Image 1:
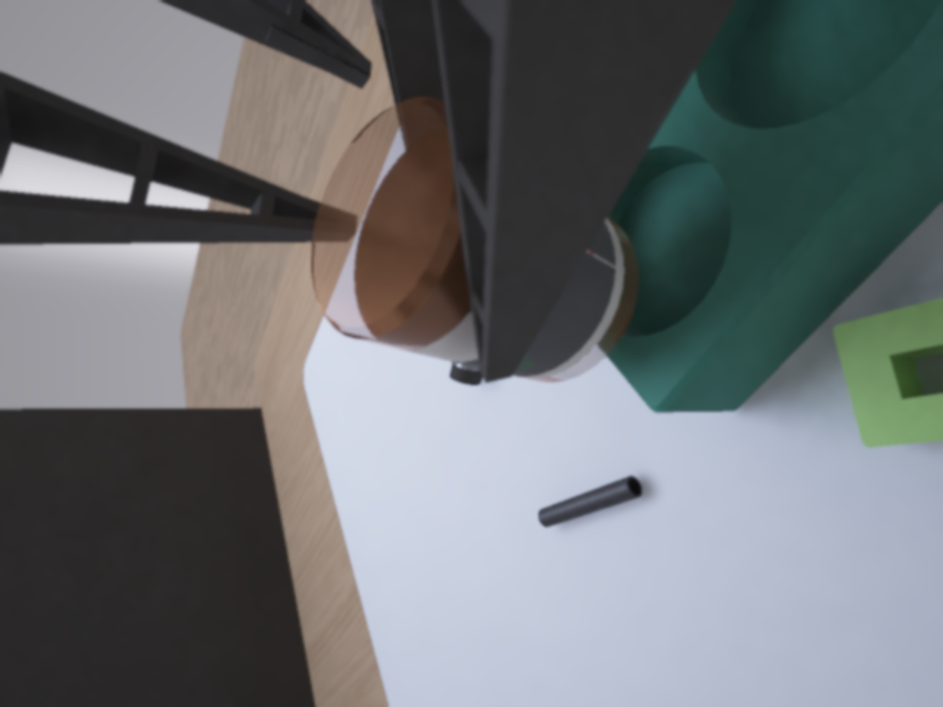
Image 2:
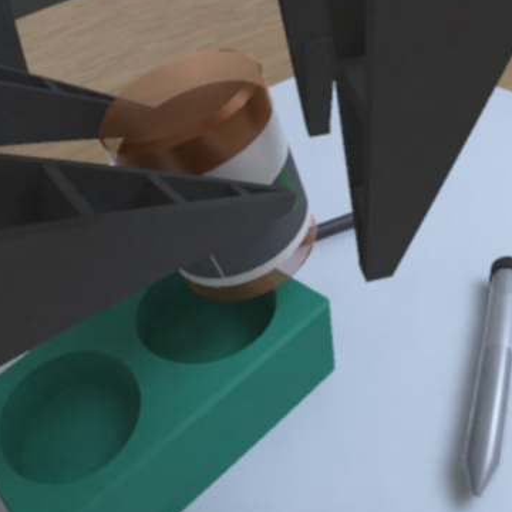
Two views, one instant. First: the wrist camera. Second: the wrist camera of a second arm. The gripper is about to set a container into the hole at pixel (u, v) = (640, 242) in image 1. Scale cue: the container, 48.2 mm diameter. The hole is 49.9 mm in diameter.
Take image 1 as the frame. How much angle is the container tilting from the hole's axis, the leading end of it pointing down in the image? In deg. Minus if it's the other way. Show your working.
Leading end at (559, 297)
50 mm back along its center line: (423, 237)
If it were straight, that would be at (397, 270)
The difference has a component of 39.4 px up in the image
At about 4.71 px/mm, that's 39.4 / 4.71 = 8.4 mm
Its rear end leans asin(8.4 / 50) = 10° that way, so its leading end points down in the image
=> 10
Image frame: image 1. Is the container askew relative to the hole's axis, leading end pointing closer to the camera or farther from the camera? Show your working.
If it were straight, the container would be seen about 46° from end-on
It's seen about 38° from end-on
Its rear end leans 46 - 38 = 8° closer to the camera, so its leading end points farther from the camera
=> farther
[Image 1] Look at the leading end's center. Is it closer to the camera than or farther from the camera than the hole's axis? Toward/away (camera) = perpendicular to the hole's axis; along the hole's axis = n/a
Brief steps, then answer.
Image 1: leading end at (559, 297), hole at (640, 242)
Image 2: leading end at (249, 246), hole at (204, 306)
Let g be the gap along the axis, d the offset away from image 1's camera, and s the offset downward in image 1
s ≈ 18.4 mm
In image 1 it looks 15.6 mm out along the axis: 0.64 g + 0.77 d - 0.07 s = 15.6
In image 2 it looks 14.9 mm out along the axis: 0.73 g - 0.4 d + 0.55 s = 14.9
Solving: g = 12.8 mm, d = 11.3 mm
=> farther
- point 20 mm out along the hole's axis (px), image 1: (588, 228)
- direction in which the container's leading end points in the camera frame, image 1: [0.68, 0.18, 0.71]
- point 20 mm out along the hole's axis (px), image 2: (191, 262)
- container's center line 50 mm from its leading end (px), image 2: (192, 129)
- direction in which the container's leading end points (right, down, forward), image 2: [0.20, 0.64, 0.74]
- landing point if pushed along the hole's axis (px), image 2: (254, 274)
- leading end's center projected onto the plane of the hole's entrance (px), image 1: (591, 302)
